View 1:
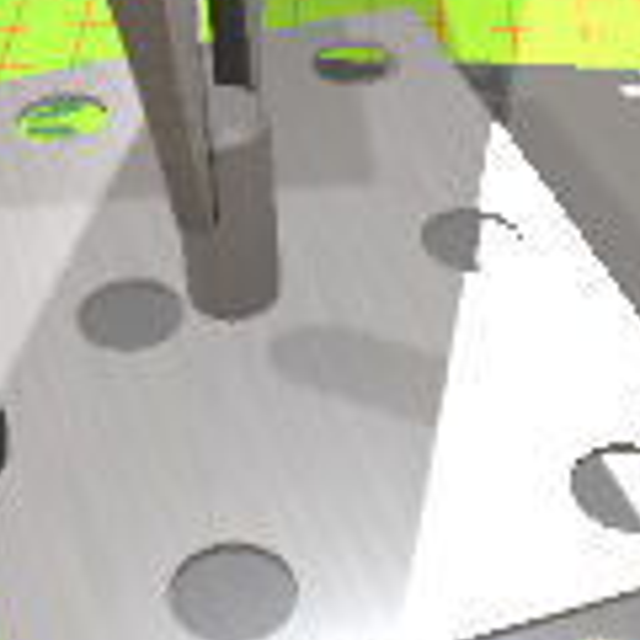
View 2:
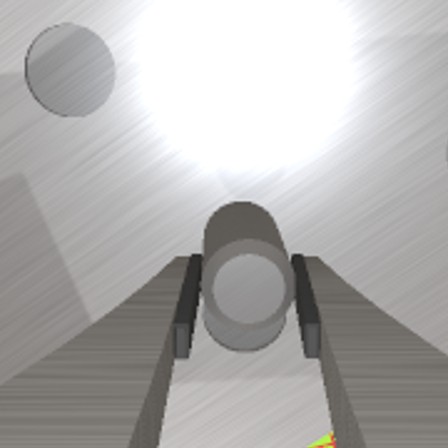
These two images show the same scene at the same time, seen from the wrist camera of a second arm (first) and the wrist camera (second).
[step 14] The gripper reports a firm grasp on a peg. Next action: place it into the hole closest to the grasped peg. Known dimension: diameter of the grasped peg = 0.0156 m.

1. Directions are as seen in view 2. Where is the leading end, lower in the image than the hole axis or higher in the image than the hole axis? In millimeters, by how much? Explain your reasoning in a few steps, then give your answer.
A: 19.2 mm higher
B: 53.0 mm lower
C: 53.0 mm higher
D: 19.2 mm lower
Leading end at (241, 236), hole at (244, 313)
Gap along the axis ≈ 7.6 mm
Pushed straight in, it lands at (241, 229)
Its miss has a component of 83.9 px up in the image
Scale that way ≈ 4.38 px/mm
Offset = 83.9 / 4.38 = 19.2 mm
So: A
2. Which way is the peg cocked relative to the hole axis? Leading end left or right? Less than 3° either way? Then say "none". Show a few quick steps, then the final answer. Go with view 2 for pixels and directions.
Leading end at (241, 236)
30 mm back along its center line: (246, 274)
If it were straight, that would be at (239, 272)
The difference has a component of 6.9 px right
At about 5.82 px/mm, that's 6.9 / 5.82 = 1.2 mm
Its back end leans asin(1.2 / 30) = 2° that way, so its leading end points left
So: none
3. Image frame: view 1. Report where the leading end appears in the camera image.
(234, 297)
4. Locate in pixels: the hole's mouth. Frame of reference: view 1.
(130, 313)
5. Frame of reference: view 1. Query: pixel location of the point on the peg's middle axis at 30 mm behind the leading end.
(222, 154)
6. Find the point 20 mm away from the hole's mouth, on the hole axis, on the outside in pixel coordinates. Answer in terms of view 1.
(119, 223)
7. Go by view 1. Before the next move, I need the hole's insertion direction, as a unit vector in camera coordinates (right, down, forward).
[0.00, 0.69, 0.73]
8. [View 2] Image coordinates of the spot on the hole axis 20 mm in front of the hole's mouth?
(244, 343)
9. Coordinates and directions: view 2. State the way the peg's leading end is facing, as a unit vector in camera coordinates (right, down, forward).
[-0.04, -0.26, 0.96]
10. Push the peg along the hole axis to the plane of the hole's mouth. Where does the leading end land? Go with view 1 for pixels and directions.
(236, 331)
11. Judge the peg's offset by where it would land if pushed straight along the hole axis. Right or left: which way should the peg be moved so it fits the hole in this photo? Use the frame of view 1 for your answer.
left
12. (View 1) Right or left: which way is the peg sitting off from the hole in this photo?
right
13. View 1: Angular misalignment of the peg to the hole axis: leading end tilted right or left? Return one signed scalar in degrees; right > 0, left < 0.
2
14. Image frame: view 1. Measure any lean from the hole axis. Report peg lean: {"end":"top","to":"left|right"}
{"end":"top","to":"left"}
